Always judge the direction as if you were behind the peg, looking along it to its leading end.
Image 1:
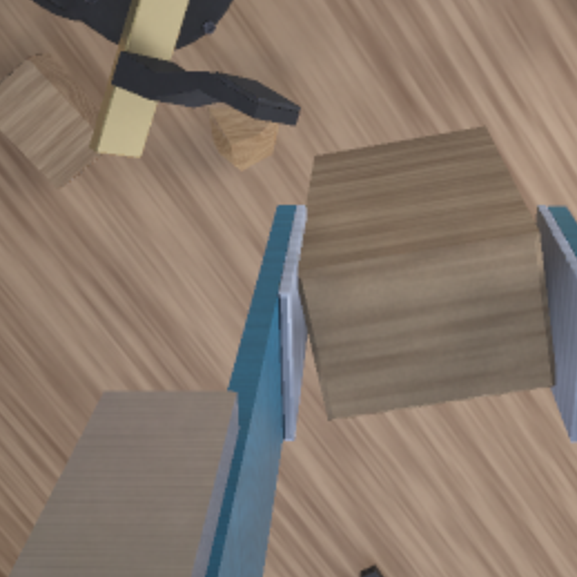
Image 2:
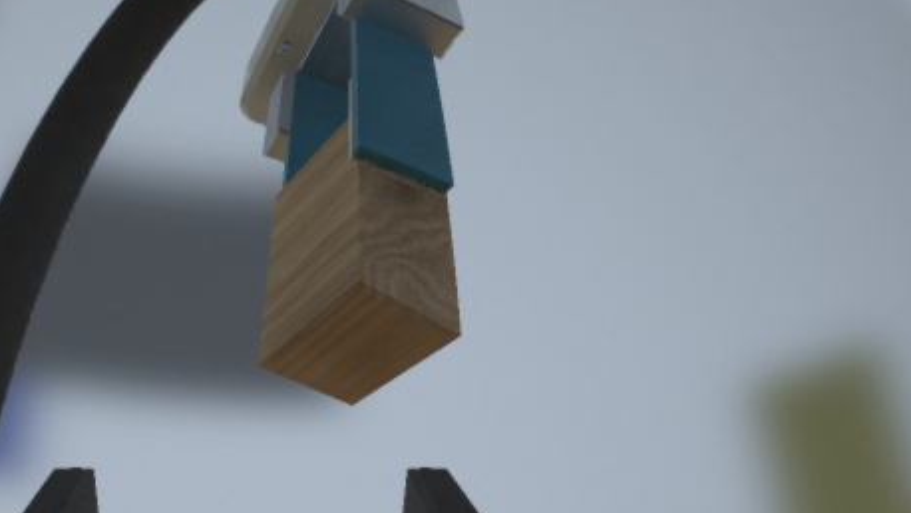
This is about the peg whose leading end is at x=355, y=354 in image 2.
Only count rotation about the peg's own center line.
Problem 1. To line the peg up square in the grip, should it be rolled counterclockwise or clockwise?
clockwise
